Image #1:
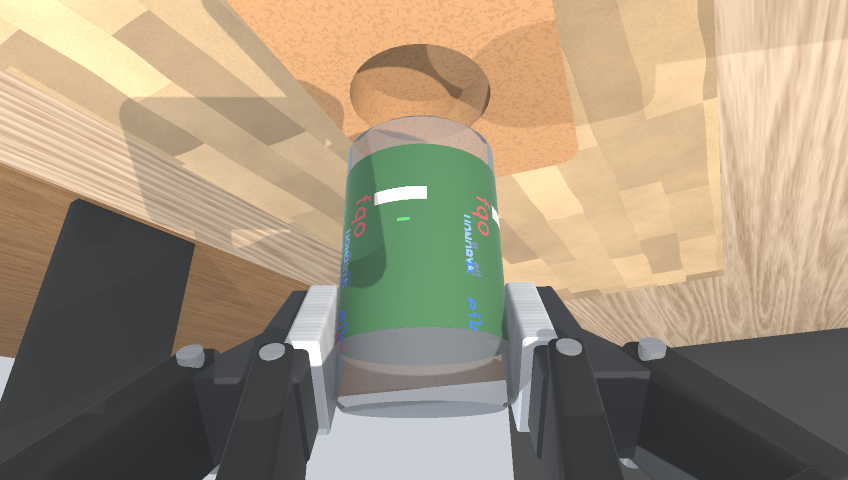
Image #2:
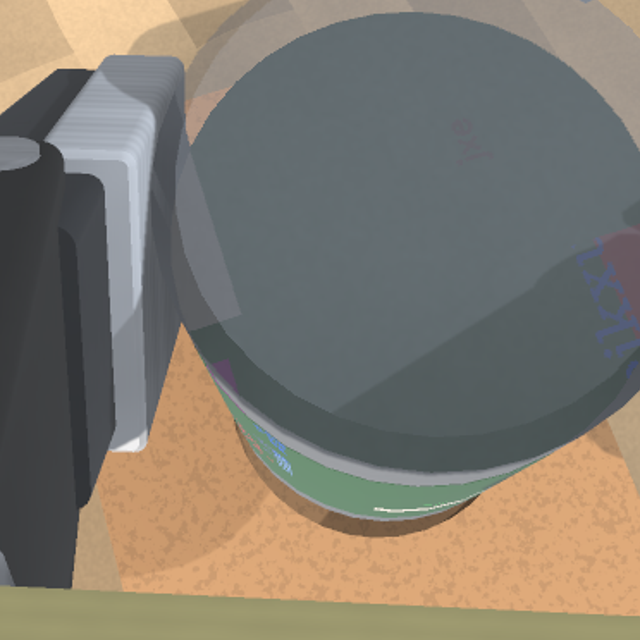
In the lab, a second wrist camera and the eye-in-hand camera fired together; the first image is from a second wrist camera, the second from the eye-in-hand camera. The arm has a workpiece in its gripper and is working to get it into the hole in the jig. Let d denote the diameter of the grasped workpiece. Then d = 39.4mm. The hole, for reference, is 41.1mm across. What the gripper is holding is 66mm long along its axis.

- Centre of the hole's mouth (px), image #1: (420, 98)
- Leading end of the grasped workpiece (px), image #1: (420, 157)
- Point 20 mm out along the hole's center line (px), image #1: (420, 155)
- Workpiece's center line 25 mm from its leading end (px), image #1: (421, 239)
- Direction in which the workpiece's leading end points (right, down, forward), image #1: [-0.01, -0.90, 0.43]
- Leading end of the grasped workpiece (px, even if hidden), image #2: (382, 355)
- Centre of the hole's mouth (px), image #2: (375, 384)
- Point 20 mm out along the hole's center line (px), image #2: (382, 357)
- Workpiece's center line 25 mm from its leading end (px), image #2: (394, 309)
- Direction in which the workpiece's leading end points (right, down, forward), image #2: [0.02, 0.35, 0.93]
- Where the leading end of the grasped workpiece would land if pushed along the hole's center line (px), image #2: (375, 383)
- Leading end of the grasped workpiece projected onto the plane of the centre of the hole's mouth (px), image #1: (420, 99)
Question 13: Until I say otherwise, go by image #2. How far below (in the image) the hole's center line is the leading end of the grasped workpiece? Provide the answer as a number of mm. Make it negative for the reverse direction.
-0.2
